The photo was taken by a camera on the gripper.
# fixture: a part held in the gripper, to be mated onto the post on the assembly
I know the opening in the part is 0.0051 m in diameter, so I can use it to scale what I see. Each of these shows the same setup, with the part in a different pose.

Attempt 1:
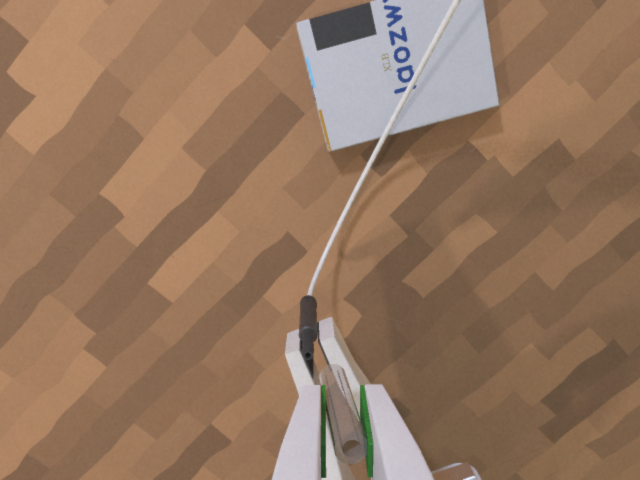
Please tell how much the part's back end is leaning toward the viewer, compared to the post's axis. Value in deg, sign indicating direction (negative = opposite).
3
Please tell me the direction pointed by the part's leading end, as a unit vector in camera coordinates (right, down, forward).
[-0.10, -0.17, 0.98]

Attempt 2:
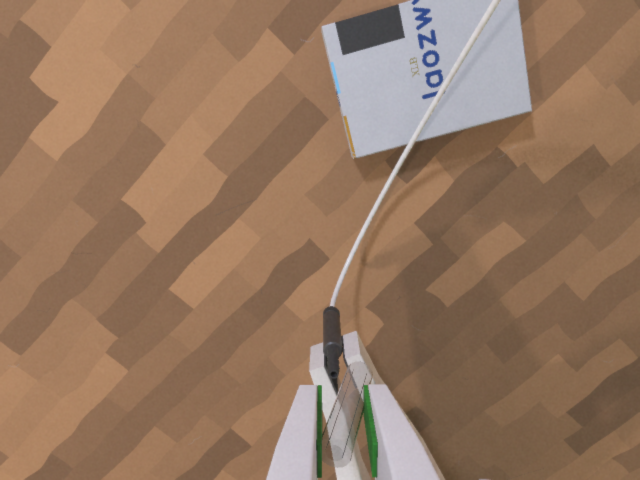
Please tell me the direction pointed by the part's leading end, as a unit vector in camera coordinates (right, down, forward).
[0.26, -0.25, 0.93]

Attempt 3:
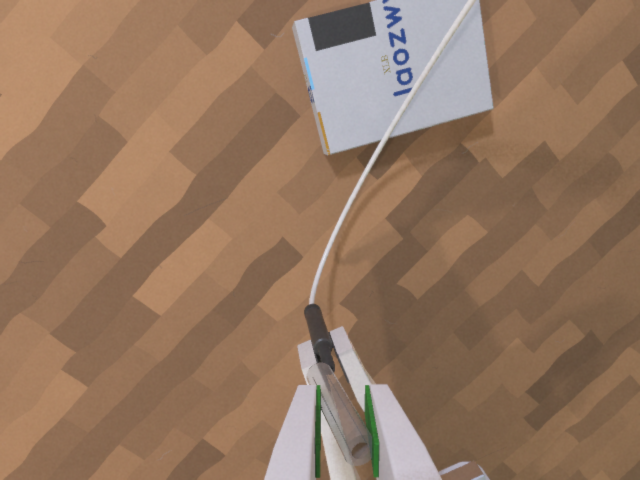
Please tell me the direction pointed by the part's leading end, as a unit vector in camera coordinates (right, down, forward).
[-0.28, -0.22, 0.93]

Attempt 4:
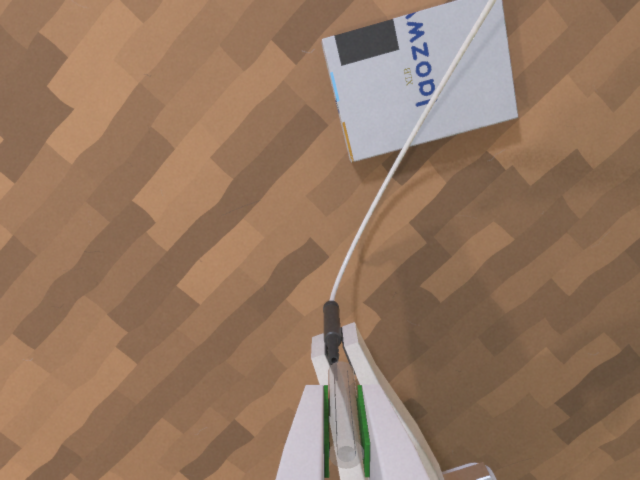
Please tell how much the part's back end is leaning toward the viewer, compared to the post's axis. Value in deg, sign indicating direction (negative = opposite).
0
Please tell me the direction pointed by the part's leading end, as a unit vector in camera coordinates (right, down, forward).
[0.01, -0.24, 0.97]

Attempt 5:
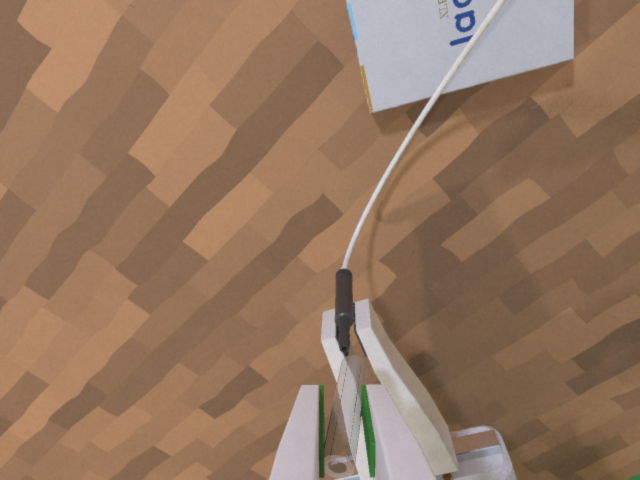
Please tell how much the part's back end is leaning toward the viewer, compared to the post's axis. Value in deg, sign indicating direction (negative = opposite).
0
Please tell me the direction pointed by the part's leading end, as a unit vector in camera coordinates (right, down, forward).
[0.19, -0.44, 0.88]

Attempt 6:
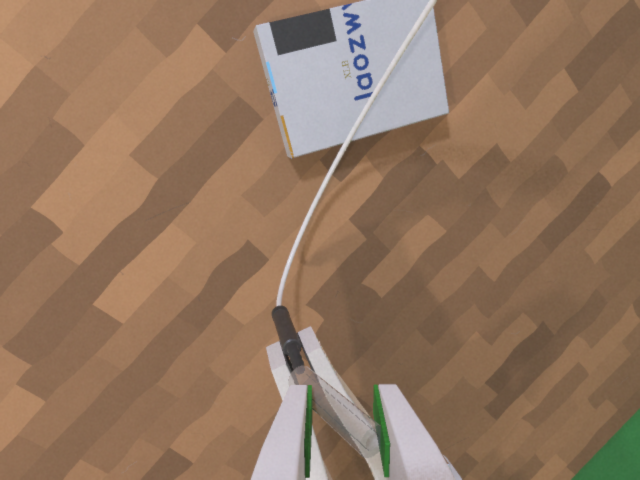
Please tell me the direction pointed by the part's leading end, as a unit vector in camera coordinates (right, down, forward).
[-0.54, -0.18, 0.82]

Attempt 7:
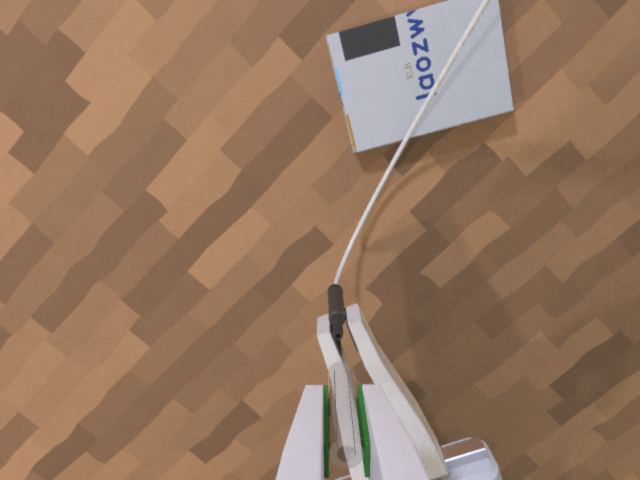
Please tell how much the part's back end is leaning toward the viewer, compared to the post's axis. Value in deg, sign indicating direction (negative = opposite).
0
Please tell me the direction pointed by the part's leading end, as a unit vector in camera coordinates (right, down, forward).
[0.01, -0.24, 0.97]

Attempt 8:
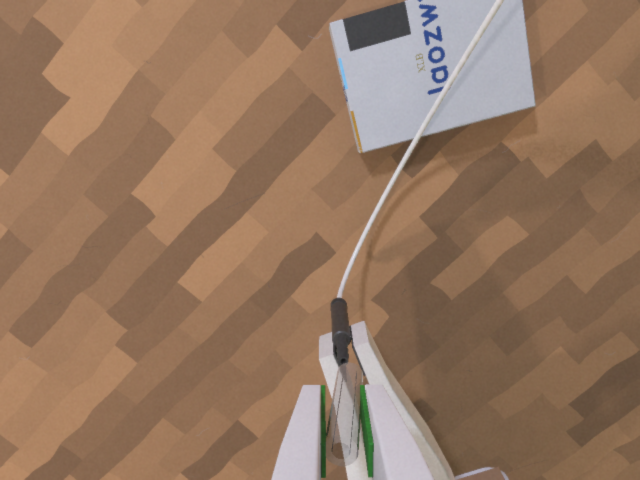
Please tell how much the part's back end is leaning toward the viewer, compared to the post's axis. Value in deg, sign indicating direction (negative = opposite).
3
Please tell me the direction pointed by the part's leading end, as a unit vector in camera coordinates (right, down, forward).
[0.13, -0.21, 0.97]
